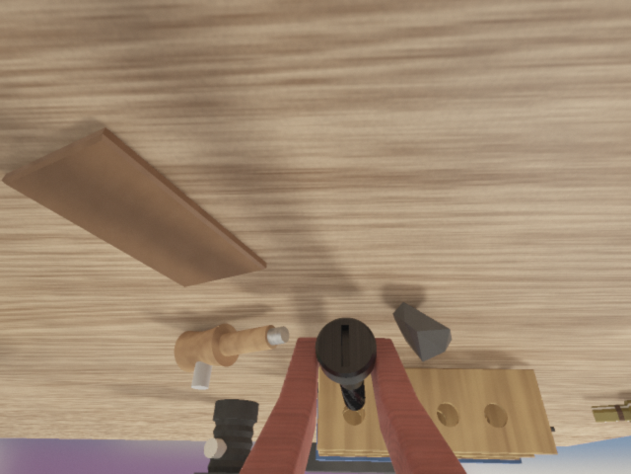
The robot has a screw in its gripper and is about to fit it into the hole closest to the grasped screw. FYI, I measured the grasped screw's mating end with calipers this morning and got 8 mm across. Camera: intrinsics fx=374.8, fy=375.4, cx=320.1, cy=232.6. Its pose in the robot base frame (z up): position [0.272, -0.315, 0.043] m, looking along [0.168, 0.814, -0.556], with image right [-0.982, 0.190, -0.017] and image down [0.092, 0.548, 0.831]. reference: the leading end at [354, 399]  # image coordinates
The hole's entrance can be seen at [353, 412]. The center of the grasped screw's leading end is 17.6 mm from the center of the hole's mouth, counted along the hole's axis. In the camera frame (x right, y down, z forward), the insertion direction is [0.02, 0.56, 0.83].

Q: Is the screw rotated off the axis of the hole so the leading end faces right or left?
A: right
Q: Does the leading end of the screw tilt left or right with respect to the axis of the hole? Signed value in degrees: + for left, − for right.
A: -5
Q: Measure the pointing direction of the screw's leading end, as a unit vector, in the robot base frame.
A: [0.08, 1.00, 0.05]
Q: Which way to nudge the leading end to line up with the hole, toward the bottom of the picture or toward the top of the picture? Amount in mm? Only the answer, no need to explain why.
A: down, 1.9 mm
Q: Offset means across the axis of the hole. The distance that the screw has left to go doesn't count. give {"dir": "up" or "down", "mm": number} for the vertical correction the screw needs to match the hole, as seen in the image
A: {"dir": "down", "mm": 1.9}
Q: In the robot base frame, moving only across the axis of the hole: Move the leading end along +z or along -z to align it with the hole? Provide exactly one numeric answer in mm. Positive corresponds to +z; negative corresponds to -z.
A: 1.9
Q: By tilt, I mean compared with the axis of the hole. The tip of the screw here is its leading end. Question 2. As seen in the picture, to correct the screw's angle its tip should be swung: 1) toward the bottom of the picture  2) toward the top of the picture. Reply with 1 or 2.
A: 2
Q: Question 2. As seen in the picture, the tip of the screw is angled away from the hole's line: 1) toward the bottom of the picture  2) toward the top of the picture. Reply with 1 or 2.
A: 1
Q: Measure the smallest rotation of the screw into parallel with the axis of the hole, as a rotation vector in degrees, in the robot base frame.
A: [-3, 0, -5]
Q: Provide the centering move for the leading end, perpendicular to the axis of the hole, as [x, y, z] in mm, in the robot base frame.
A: [-0.6, 0.1, 1.9]
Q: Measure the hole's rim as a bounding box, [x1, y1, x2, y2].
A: [342, 400, 365, 425]
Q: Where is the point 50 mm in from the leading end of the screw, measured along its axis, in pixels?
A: [346, 353]
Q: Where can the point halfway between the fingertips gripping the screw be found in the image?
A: [344, 353]
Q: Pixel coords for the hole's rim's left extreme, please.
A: [342, 413]
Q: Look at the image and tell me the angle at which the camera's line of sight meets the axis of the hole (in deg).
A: 9 deg
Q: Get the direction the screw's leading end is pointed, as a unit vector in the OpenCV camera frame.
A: [0.11, 0.59, 0.80]
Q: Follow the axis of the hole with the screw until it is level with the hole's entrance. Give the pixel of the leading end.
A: [352, 407]
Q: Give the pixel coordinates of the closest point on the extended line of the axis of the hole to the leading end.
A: [356, 405]
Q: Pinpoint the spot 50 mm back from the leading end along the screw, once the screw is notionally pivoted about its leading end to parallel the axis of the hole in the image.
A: [365, 362]
